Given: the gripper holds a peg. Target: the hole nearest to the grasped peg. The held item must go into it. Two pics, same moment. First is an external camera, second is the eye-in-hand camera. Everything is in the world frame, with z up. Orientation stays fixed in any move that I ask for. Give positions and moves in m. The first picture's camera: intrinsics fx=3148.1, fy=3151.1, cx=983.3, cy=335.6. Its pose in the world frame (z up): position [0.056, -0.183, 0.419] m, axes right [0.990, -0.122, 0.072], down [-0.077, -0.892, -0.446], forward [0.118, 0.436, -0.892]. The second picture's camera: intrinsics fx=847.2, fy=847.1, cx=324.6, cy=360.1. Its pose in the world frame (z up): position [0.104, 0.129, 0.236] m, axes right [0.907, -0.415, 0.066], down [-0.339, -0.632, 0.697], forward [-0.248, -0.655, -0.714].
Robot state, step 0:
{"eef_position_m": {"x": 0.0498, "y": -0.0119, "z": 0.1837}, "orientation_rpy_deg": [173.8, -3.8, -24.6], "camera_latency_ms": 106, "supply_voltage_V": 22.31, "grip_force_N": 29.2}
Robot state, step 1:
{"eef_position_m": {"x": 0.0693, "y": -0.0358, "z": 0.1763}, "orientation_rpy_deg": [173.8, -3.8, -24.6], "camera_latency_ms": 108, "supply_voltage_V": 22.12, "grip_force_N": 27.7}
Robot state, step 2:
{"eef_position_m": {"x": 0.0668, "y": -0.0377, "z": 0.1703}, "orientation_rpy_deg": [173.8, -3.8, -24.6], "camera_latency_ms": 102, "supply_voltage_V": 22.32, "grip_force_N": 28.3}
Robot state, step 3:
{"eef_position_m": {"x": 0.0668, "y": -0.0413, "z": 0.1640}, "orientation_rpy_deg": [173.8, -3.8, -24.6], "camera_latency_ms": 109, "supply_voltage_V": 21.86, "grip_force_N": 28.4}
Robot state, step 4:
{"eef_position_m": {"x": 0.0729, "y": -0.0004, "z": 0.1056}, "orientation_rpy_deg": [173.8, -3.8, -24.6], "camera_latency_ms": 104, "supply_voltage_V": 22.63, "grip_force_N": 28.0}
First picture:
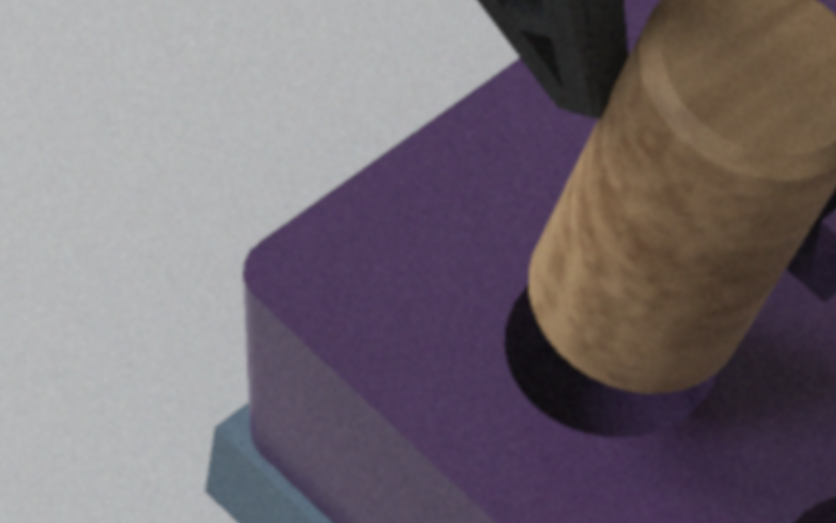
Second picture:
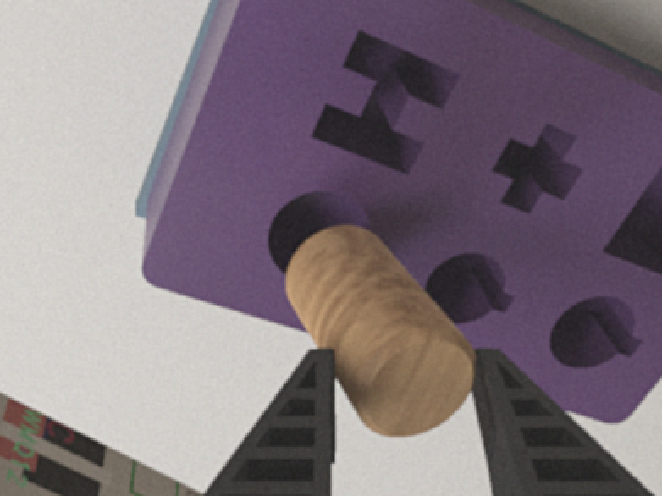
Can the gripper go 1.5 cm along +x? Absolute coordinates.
{"x": 0.0879, "y": -0.0004, "z": 0.1056}

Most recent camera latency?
104 ms

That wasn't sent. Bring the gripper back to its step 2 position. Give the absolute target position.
{"x": 0.0668, "y": -0.0377, "z": 0.1703}
